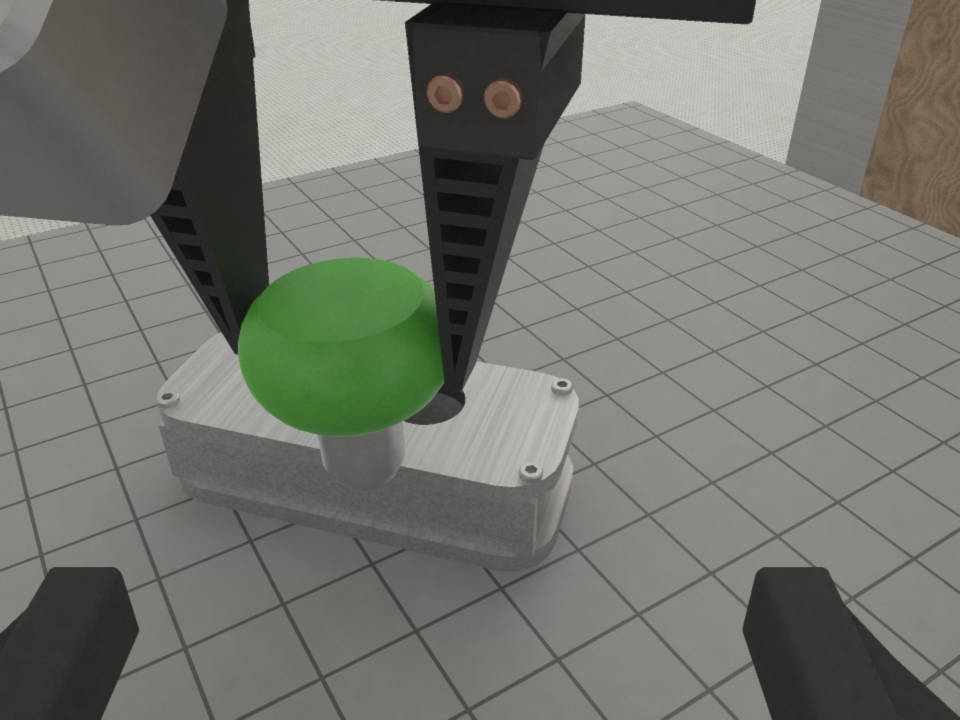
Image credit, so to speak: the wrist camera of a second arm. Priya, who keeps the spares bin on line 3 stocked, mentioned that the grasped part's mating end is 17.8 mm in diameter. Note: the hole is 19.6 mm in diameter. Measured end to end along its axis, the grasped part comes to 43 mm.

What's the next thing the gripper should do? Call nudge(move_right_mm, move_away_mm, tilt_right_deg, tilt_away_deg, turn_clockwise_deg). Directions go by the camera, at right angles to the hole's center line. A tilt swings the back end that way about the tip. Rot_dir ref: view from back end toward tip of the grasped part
nudge(14.9, 28.1, 2, -1, 0)
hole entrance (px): (426, 399)
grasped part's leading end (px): (366, 469)
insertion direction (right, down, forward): [0.00, 0.82, 0.58]
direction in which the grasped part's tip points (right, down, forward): [0.03, 0.82, 0.57]
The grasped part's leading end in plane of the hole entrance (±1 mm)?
no
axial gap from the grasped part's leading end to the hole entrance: 4.0 mm
